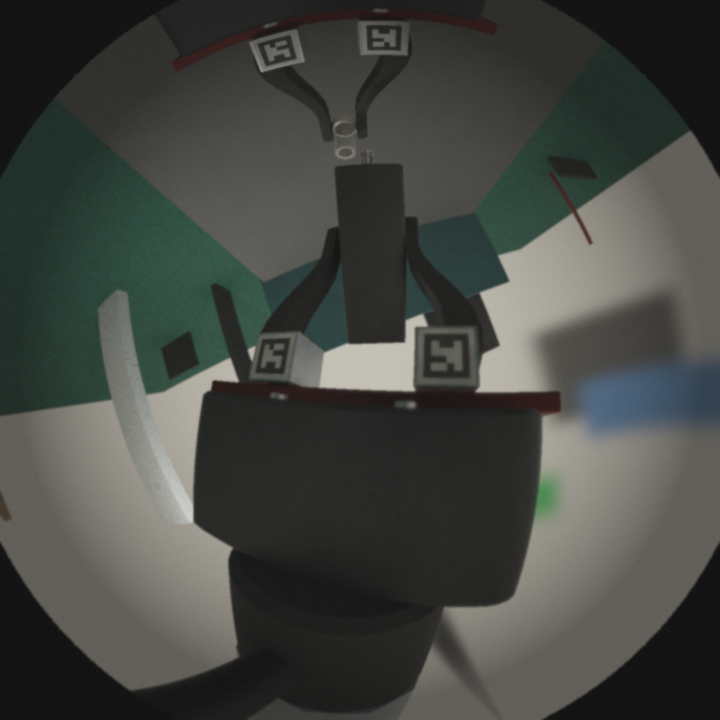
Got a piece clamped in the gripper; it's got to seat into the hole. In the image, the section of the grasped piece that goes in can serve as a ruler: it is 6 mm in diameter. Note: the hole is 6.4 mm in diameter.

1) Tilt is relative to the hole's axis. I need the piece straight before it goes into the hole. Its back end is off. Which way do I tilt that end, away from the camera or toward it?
Toward the camera.
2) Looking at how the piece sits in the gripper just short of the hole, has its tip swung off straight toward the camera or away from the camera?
Its tip has swung 4.2° toward the camera.
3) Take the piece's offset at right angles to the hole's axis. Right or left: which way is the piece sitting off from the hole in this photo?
right
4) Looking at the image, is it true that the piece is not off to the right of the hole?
No
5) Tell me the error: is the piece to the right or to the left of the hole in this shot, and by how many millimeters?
To the right, 10 millimeters
